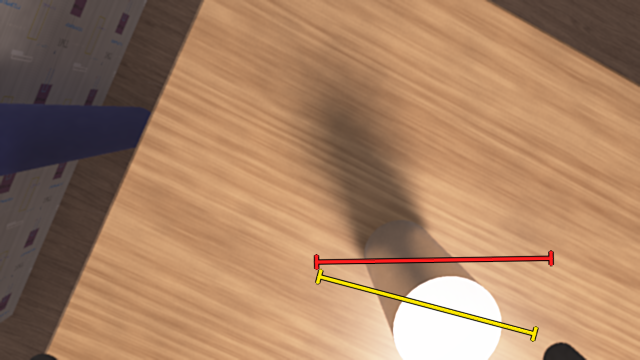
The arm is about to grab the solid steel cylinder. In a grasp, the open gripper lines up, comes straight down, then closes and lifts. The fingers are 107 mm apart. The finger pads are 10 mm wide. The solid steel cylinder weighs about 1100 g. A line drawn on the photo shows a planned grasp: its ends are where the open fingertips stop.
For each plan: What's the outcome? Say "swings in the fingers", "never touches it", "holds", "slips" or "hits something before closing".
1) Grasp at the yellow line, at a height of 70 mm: holds
